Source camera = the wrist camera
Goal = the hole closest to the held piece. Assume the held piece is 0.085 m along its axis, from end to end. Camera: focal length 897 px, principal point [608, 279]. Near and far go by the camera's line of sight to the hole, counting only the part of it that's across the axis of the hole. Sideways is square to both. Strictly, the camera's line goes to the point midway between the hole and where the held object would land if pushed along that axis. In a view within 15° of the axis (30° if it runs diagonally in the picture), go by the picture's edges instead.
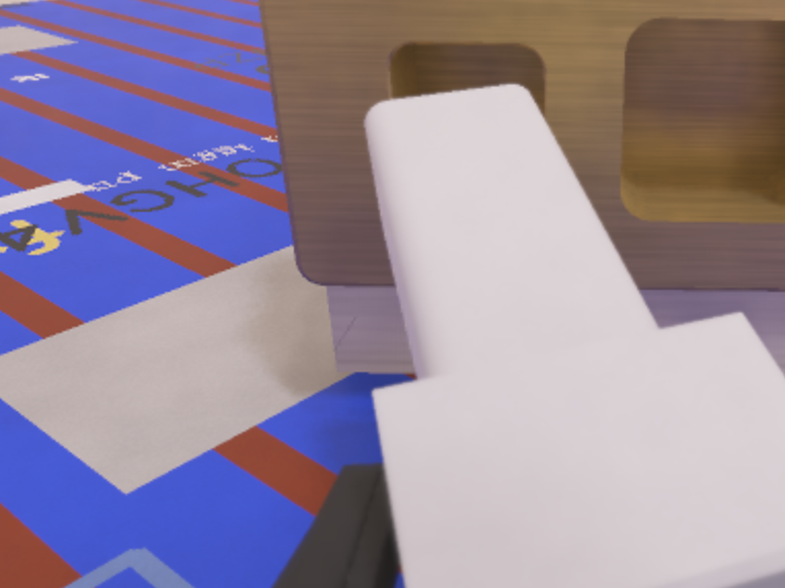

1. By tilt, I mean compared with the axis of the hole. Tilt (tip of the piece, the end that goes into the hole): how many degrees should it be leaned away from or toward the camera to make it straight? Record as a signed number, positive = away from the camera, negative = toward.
5°
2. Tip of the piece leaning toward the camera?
Yes
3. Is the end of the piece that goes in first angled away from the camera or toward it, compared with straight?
toward
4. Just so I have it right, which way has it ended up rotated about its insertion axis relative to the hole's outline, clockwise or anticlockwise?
Anticlockwise
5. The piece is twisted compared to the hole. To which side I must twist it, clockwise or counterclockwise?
Clockwise
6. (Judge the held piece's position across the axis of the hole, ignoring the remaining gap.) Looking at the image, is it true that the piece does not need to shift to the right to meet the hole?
Yes
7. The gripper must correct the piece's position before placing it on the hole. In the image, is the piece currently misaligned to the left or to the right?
To the right
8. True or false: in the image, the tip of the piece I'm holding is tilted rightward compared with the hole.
False
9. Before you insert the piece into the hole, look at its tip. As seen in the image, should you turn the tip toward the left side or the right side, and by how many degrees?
The right side, 21 degrees
